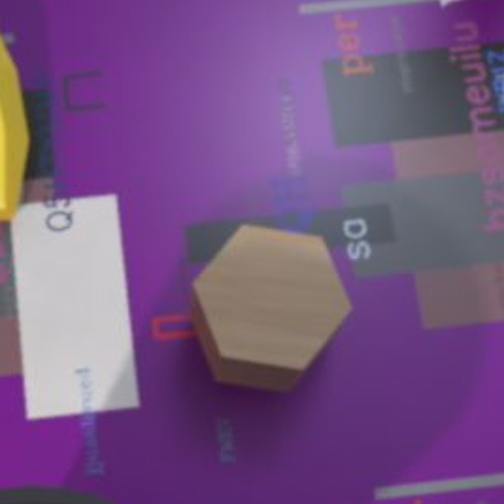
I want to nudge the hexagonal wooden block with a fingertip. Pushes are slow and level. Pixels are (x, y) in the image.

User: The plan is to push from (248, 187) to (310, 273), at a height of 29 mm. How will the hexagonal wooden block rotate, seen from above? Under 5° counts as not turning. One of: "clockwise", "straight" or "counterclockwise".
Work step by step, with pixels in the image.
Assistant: In the image, it goes mostly down.
The center of mass is at (266, 312). Projected to the push's height, it's at (270, 301).
The push's line passes right of the center of mass.
Pushing down, right of the center of mass, turns it clockwise.
Answer: clockwise
